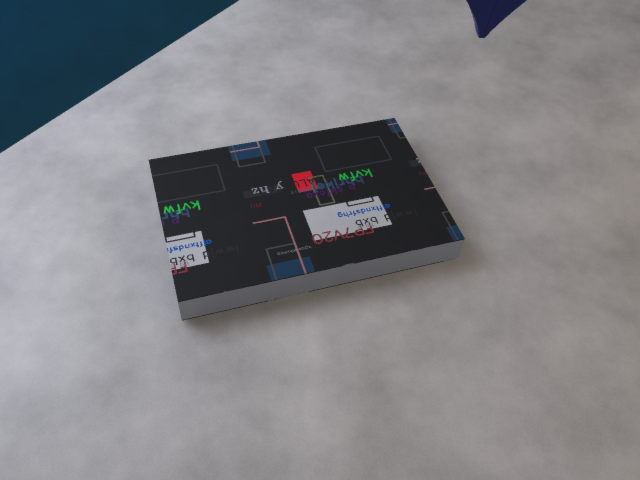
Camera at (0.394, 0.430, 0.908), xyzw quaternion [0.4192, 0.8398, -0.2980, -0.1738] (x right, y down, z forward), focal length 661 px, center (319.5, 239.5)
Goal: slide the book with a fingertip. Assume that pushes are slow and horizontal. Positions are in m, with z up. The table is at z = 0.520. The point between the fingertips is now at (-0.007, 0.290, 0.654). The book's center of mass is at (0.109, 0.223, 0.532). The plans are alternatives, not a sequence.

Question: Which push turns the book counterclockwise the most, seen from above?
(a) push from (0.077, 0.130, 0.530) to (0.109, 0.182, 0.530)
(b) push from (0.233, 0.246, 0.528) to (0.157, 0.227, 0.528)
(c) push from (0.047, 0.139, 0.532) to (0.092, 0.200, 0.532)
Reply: (a)

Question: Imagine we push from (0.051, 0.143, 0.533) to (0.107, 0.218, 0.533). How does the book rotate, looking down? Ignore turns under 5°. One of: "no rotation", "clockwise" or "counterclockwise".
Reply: no rotation

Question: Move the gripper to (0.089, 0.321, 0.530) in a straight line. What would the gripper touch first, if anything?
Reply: The book

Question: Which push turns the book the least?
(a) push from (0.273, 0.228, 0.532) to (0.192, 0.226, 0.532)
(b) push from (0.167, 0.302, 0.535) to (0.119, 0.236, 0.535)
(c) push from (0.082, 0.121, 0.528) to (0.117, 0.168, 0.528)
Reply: (b)

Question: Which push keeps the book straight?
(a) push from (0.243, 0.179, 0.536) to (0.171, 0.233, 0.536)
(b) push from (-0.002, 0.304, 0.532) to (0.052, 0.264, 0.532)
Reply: (b)

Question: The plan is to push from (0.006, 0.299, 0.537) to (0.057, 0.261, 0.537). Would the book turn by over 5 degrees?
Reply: No.
